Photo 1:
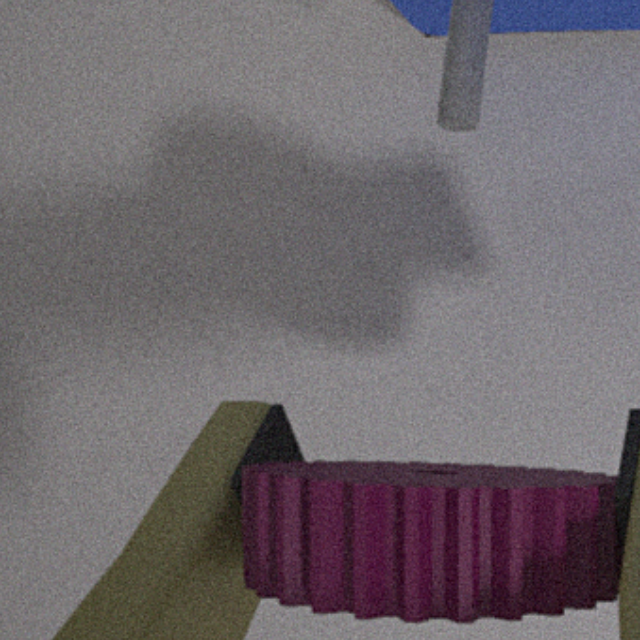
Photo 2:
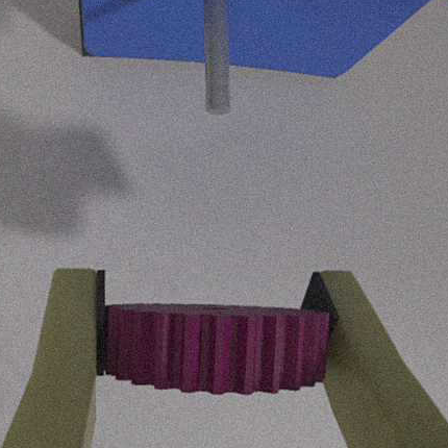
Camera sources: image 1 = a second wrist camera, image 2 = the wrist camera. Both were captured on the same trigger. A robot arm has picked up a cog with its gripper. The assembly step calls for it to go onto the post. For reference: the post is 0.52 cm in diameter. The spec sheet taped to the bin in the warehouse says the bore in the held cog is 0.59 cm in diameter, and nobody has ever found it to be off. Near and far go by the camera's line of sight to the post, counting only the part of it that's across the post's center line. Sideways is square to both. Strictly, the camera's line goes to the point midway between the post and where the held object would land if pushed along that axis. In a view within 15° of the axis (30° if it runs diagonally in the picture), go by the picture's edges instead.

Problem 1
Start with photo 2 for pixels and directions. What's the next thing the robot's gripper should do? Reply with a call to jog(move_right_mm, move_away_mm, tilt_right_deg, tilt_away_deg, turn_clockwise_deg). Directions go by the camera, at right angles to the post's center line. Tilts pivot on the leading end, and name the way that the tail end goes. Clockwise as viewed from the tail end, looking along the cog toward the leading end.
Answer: jog(-0.1, -0.2, 0, 0, 0)
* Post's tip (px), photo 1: [457, 126]
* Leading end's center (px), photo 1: [436, 472]
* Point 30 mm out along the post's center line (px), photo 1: [437, 374]
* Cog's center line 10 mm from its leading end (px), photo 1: [435, 557]
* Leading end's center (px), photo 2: [216, 308]
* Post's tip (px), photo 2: [218, 111]
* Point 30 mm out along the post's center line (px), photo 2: [217, 252]
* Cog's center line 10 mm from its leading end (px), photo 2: [214, 357]
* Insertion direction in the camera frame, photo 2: [0.03, -1.00, 0.03]
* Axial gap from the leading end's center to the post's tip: 41 mm
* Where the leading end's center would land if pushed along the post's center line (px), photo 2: [218, 111]
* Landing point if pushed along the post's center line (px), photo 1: [458, 126]
